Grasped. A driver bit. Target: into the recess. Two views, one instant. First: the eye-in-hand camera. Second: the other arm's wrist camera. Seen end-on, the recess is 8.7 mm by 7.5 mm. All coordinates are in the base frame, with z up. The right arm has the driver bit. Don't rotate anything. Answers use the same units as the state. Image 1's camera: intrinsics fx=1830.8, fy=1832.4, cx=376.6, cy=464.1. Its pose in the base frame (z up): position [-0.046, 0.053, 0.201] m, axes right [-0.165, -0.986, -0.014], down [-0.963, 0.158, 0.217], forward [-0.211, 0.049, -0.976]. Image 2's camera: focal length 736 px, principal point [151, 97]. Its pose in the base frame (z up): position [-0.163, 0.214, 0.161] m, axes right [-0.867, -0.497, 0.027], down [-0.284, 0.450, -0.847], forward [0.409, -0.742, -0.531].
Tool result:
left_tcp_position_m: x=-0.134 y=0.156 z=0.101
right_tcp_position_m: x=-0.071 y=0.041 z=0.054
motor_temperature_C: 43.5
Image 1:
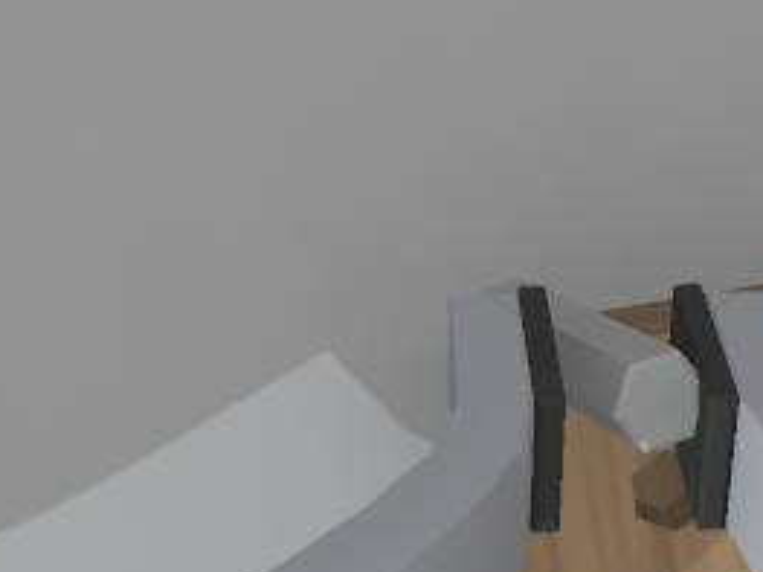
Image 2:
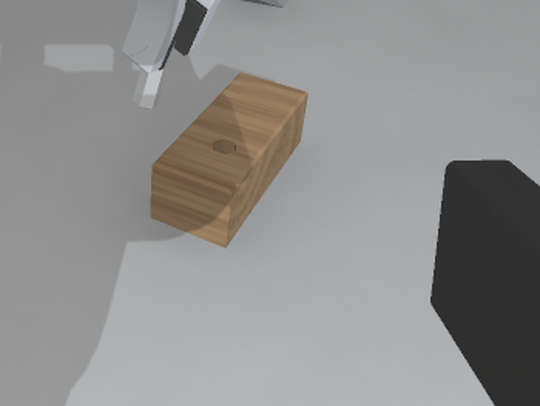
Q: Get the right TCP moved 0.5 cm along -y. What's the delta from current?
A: x=0.000 y=-0.005 z=0.000
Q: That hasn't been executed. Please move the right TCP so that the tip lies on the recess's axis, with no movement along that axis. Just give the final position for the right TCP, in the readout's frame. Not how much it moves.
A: x=-0.093 y=0.027 z=0.054
